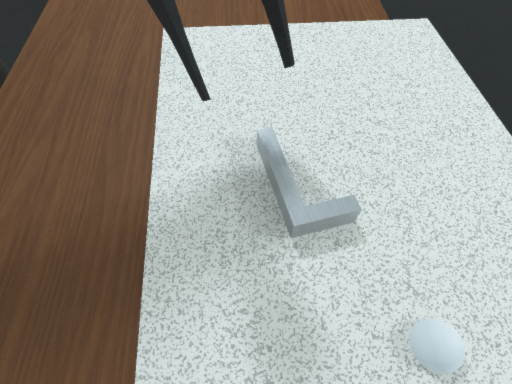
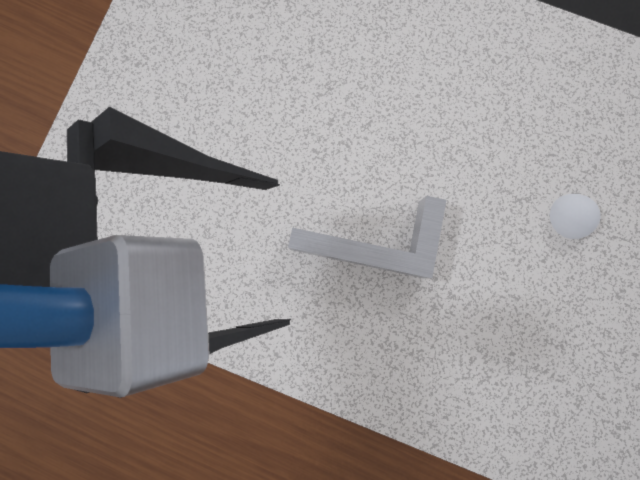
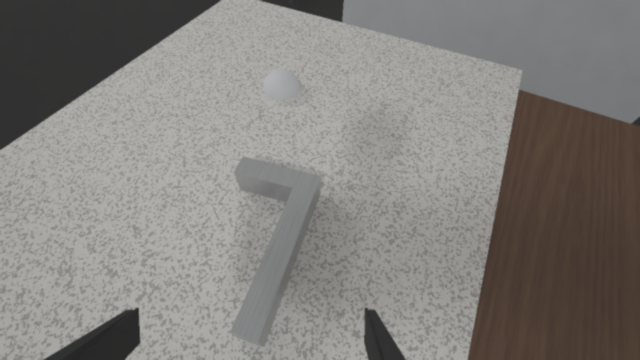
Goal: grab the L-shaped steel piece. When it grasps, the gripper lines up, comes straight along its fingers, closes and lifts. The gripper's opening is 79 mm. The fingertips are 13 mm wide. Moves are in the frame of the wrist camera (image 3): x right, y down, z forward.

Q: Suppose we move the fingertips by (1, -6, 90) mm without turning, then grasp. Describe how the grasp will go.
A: It's held firmly, and lifts cleanly.

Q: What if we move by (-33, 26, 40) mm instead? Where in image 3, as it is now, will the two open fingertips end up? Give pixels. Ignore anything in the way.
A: (120, 339) and (284, 339)

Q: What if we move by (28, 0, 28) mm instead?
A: (241, 294) and (418, 294)

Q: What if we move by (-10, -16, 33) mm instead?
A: (162, 256) and (333, 256)
